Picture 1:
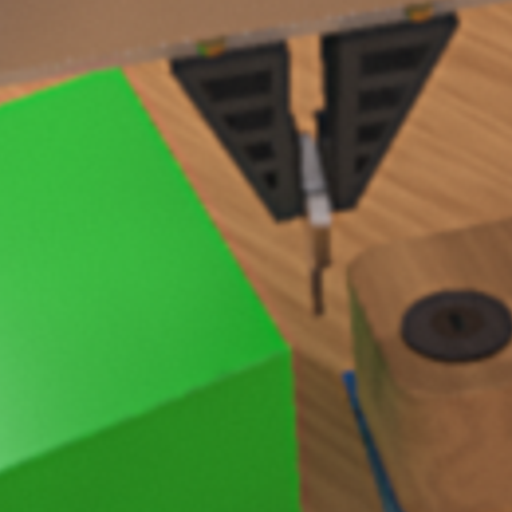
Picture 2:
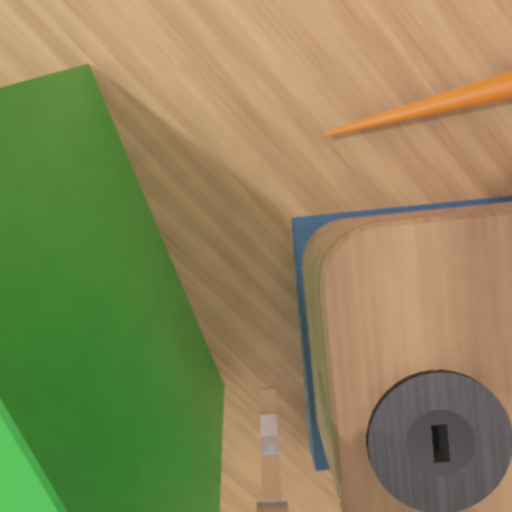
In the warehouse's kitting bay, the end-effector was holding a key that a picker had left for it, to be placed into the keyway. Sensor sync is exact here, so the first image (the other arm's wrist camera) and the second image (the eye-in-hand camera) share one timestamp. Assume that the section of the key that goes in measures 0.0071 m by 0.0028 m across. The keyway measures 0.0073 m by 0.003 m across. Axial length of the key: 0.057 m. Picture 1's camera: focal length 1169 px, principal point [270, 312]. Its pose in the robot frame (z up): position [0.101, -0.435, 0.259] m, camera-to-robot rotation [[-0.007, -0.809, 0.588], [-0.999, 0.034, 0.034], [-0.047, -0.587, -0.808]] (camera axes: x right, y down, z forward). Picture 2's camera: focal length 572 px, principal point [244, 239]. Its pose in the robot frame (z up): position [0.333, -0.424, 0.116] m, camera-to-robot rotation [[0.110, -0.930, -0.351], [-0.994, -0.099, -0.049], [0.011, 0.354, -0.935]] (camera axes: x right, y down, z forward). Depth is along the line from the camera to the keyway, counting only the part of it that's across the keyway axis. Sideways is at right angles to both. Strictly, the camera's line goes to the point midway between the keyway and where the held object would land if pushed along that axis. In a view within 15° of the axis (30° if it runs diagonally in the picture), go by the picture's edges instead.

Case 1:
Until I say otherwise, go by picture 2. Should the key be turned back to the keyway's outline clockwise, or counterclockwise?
counterclockwise
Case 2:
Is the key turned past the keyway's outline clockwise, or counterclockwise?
clockwise
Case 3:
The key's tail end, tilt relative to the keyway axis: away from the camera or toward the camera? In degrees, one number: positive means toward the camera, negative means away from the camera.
-20
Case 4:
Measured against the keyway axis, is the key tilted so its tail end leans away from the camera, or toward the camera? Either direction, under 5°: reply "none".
Away
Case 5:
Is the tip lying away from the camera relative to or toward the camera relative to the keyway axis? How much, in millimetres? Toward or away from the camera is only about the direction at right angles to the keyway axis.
Toward, 23 mm
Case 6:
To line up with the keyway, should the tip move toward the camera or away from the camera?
Away
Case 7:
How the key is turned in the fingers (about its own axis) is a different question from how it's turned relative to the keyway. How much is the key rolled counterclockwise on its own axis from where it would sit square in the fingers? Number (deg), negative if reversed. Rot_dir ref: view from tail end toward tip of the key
0
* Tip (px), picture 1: [316, 311]
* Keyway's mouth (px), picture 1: [457, 322]
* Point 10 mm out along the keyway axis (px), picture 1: [456, 288]
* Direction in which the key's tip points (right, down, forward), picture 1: [0.06, 0.53, 0.84]
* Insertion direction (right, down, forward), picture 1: [0.11, 0.80, 0.59]
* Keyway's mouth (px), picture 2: [440, 443]
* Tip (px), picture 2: [267, 392]
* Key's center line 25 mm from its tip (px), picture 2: [272, 504]
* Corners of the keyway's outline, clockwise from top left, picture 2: [430, 425], [447, 423], [450, 461], [434, 463]
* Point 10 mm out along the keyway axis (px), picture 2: [459, 467]
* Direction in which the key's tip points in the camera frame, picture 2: [0.01, -0.41, 0.91]
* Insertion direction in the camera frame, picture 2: [0.02, -0.05, 1.00]
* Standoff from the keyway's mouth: 2 mm
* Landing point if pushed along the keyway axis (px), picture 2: [267, 389]
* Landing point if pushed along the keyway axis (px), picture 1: [316, 316]
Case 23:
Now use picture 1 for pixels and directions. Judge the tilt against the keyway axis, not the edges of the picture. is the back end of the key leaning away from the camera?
no
